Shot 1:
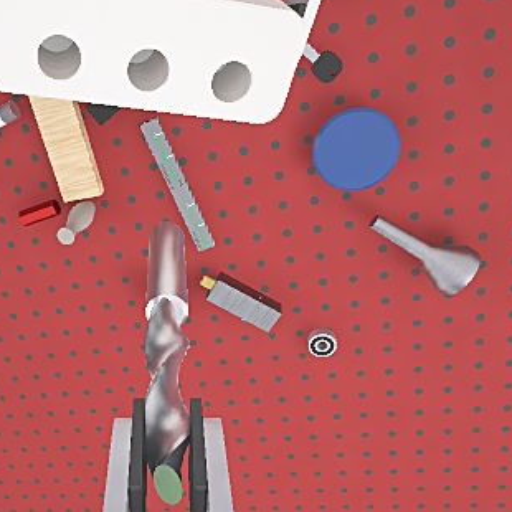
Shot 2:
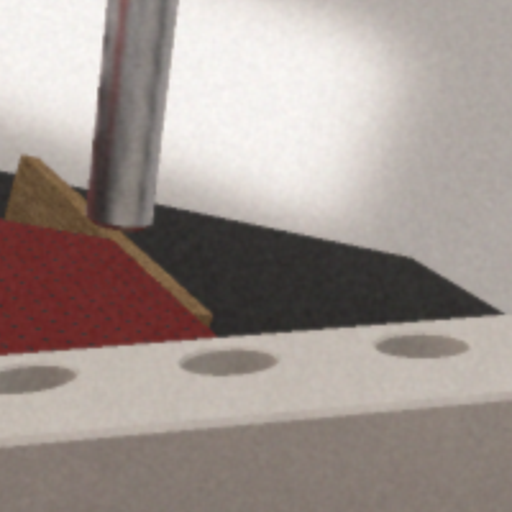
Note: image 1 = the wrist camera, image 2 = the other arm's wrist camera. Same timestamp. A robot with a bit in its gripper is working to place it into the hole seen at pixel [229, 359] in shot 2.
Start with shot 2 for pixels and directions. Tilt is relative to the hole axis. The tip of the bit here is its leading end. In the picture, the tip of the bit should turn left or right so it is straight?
right
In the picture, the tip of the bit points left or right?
left
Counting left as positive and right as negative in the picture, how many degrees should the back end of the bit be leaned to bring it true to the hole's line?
11°
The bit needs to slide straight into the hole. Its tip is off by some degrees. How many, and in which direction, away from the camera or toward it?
4 degrees, away from the camera.
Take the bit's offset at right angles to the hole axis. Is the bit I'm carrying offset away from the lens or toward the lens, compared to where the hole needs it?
It's offset away from the lens.
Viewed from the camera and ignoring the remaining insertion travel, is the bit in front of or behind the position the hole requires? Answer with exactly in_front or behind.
behind
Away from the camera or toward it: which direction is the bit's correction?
Toward the camera.
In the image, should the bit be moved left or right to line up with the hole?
Right
